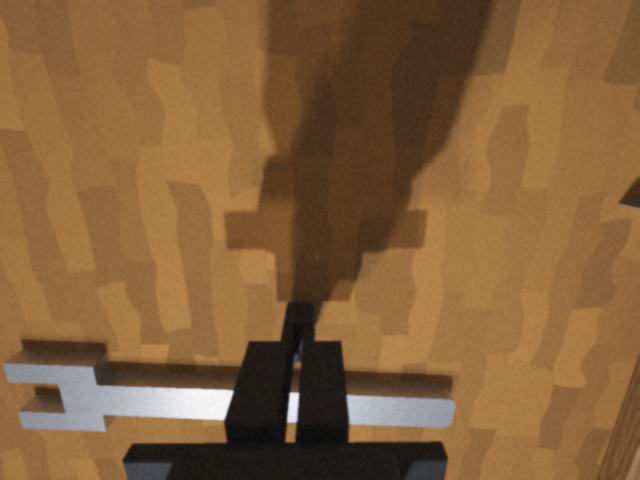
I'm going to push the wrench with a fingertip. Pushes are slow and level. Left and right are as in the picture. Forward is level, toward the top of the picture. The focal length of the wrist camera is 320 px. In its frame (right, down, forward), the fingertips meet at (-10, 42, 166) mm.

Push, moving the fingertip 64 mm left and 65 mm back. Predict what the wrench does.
It slides along with almost no turn.

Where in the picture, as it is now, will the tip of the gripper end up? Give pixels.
(192, 417)

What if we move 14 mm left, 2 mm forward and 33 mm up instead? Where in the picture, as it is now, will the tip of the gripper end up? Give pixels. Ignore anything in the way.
(262, 361)
